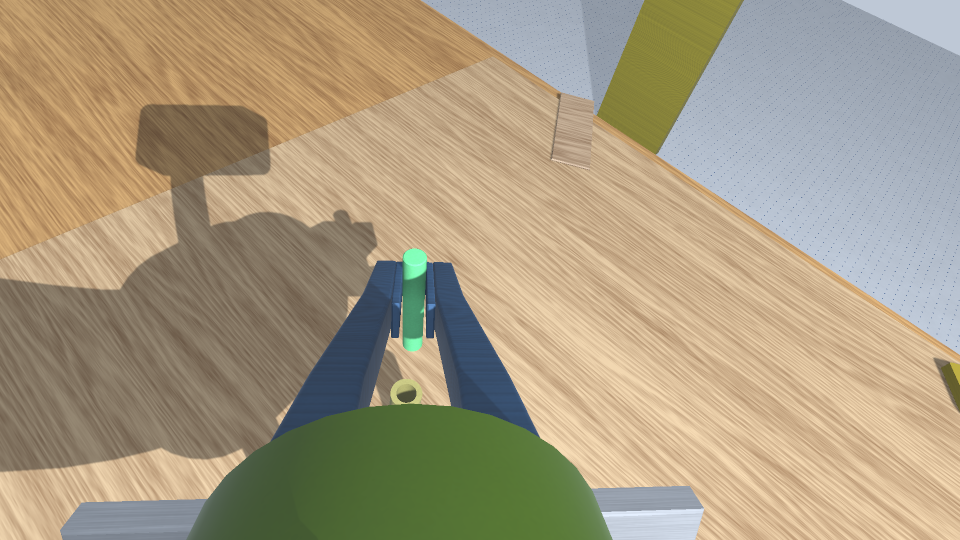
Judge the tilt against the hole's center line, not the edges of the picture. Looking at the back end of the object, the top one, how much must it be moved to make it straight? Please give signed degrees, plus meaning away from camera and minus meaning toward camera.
-2.5°
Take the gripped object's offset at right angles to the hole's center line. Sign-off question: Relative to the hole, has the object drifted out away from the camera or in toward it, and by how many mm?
Out away from the camera, 16.1 mm
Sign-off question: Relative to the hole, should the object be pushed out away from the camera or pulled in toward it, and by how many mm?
In toward the camera, 16.1 mm
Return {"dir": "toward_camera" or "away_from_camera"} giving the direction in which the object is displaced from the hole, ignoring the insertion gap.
{"dir": "away_from_camera"}
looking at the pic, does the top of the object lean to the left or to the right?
left
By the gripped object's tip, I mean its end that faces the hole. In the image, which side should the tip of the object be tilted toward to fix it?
Left
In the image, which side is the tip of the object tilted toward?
Right
